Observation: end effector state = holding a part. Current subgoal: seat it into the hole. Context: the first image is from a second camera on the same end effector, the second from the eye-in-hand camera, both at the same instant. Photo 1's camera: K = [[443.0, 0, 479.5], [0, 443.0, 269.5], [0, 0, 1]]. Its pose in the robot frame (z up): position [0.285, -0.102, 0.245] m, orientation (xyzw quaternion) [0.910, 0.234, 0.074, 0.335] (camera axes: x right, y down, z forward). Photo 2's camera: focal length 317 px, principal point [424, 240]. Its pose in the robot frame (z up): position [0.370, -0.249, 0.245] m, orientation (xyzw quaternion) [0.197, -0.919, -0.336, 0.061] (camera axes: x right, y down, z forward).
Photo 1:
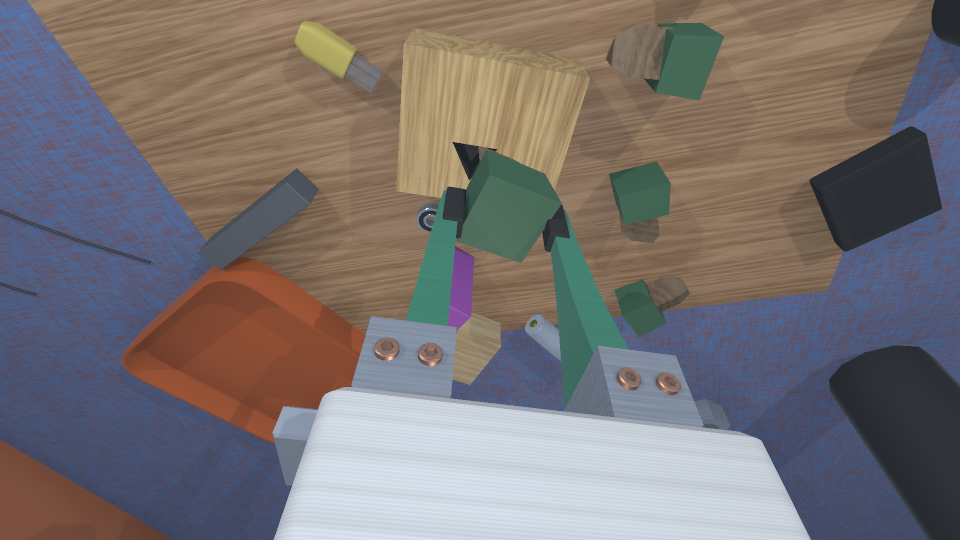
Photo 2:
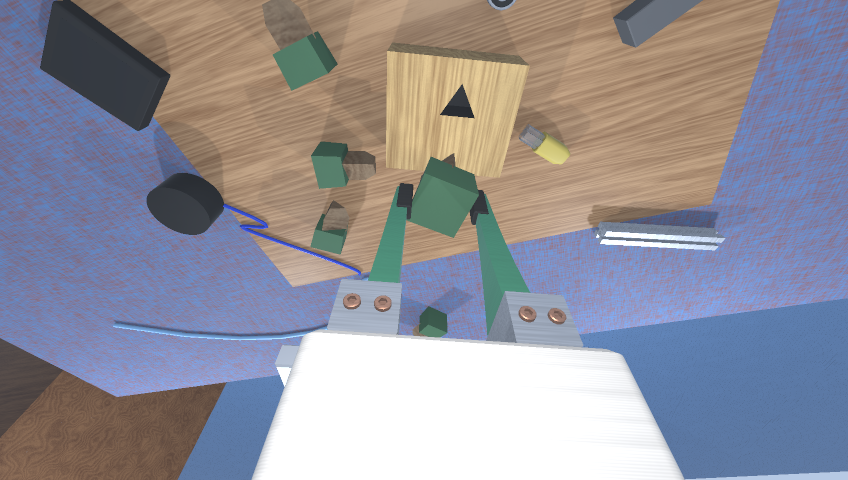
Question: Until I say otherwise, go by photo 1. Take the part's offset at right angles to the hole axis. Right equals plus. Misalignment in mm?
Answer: 10.2 mm
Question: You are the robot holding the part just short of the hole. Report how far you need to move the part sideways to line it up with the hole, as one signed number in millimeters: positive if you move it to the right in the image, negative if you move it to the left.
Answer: -10.2 mm
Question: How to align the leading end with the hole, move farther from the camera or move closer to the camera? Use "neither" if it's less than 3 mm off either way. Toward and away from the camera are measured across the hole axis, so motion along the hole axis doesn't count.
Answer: Farther
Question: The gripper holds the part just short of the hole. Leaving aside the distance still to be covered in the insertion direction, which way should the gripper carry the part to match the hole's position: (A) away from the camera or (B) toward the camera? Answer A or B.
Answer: A
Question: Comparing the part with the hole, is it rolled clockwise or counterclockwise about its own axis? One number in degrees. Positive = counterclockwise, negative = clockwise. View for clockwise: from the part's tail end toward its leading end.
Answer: -15.9
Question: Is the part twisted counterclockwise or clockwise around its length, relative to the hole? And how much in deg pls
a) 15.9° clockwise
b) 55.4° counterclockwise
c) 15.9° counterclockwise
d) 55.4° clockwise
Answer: a
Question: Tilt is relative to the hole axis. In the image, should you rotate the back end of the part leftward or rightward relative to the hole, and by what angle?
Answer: Leftward, 5.0°
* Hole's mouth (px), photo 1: [473, 157]
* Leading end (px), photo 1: [495, 161]
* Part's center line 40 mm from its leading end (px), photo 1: [505, 215]
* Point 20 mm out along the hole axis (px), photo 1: [471, 176]
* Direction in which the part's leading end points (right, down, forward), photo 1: [-0.07, -0.66, 0.75]
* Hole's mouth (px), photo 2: [458, 106]
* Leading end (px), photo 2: [445, 166]
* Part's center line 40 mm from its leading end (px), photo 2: [440, 203]
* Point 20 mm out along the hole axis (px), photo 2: [461, 116]
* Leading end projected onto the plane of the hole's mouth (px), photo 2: [443, 136]
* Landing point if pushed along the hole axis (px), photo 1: [494, 120]
